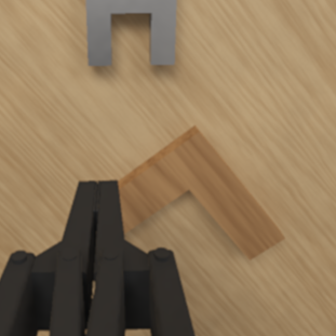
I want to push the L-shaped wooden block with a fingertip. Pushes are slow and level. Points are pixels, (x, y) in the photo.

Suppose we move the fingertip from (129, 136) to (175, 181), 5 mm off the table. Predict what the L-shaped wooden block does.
It slides along with almost no turn.
